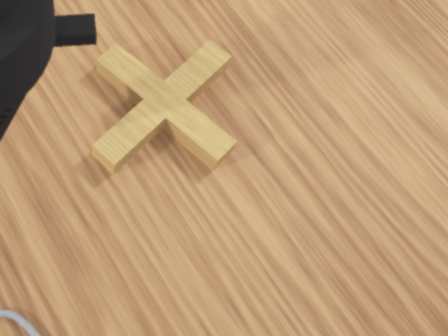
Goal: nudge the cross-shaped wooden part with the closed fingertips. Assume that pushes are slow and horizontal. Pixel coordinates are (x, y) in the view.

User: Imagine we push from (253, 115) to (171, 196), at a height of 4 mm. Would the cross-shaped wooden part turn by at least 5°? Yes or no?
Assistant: Yes
